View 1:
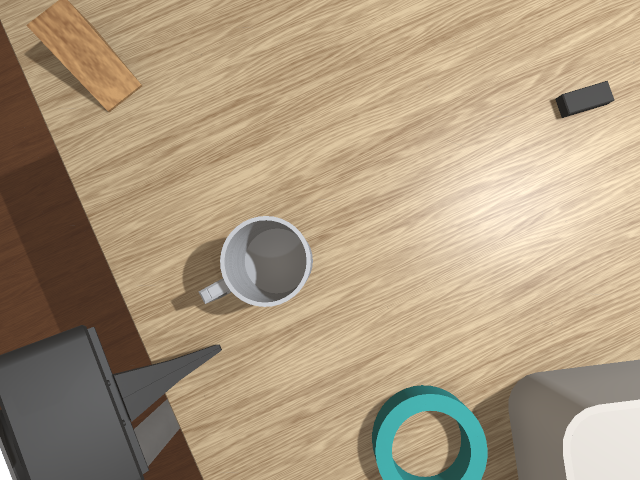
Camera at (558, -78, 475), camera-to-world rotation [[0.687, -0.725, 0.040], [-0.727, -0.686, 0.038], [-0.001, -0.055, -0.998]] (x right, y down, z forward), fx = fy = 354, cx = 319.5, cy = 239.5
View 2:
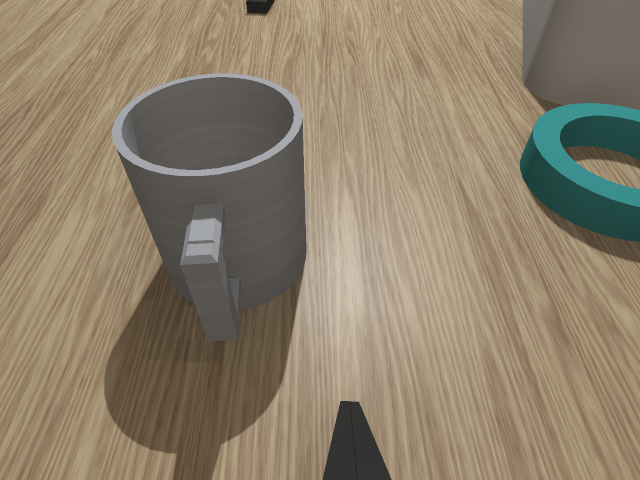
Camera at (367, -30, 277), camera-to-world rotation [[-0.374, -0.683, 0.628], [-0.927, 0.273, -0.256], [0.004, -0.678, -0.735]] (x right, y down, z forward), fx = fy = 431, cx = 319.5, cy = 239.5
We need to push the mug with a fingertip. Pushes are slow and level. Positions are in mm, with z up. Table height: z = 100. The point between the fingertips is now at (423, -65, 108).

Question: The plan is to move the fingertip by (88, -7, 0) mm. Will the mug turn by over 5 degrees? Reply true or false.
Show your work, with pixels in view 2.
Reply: The push goes from (349, 412) to (290, 249).
In view 2, it goes mostly up.
The center of mass is at (226, 213). Projected to the push's height, it's at (235, 251).
The push's line passes right of the center of mass.
Pushing up, right of the center of mass, turns it counterclockwise.
Answer: true

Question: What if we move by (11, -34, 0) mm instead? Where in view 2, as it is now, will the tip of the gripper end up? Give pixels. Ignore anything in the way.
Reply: (412, 358)

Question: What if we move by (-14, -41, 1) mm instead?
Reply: (458, 405)

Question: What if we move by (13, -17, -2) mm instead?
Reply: (371, 370)

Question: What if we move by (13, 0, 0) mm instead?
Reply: (336, 383)
